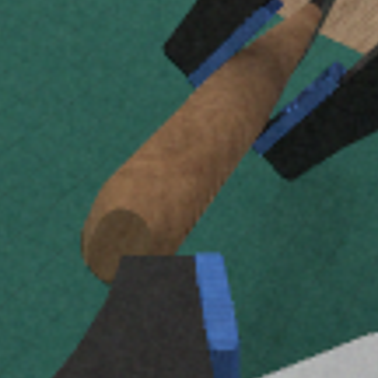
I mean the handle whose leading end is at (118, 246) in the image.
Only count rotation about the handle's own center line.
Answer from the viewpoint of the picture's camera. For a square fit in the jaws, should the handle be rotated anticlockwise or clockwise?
clockwise
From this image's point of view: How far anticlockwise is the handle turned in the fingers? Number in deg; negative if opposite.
20
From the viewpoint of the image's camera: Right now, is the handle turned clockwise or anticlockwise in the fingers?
anticlockwise
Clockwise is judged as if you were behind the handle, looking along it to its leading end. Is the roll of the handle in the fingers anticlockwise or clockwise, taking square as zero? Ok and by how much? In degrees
clockwise, 20 degrees
